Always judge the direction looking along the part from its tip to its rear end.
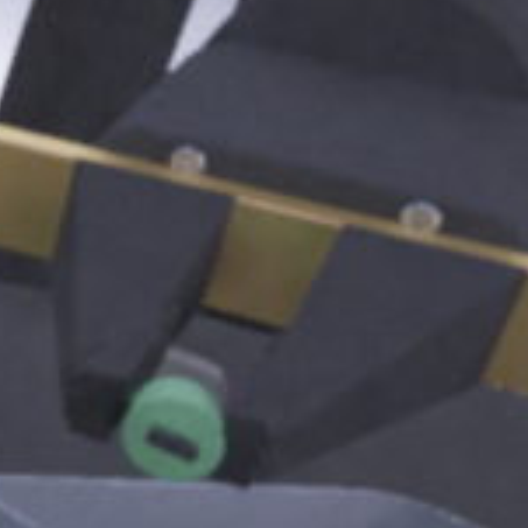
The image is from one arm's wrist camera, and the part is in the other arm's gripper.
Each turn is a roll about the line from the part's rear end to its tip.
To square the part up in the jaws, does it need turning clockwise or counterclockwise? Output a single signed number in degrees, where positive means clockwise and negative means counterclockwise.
-7.4
